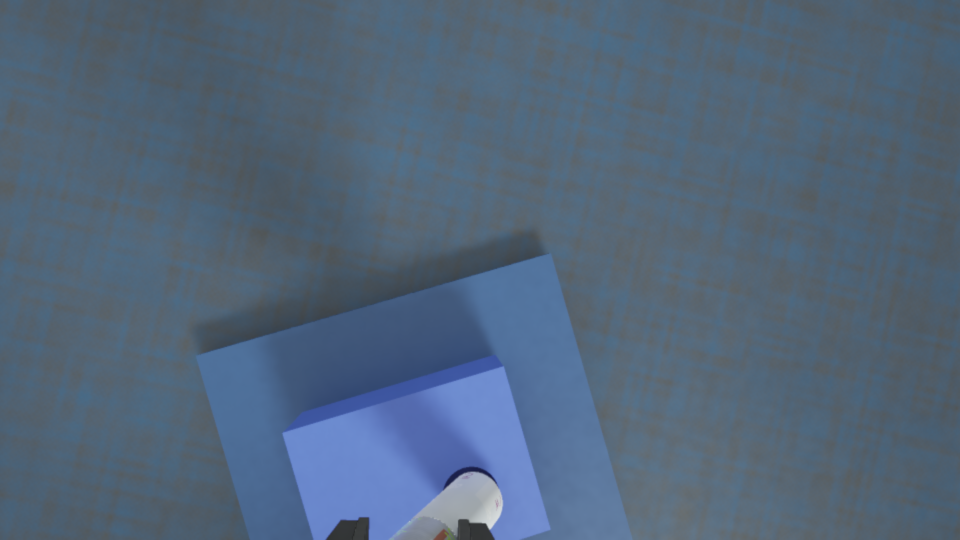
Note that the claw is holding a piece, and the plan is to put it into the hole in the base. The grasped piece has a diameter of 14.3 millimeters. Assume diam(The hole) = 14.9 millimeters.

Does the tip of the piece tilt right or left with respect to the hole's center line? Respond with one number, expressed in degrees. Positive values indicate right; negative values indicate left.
21

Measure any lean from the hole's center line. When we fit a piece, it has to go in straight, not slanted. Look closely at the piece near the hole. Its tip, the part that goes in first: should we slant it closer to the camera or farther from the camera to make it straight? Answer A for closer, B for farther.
A

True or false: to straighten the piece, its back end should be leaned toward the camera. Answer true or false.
false
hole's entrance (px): [471, 495]
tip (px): [475, 499]
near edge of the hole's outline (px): [466, 467]
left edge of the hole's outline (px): [442, 500]
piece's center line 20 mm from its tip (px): [448, 529]
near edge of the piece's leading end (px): [472, 471]
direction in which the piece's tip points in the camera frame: [0.30, 0.03, 0.95]
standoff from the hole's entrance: 2.5 mm
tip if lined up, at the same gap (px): [471, 498]
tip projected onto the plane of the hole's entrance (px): [475, 496]
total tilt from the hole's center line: 21°
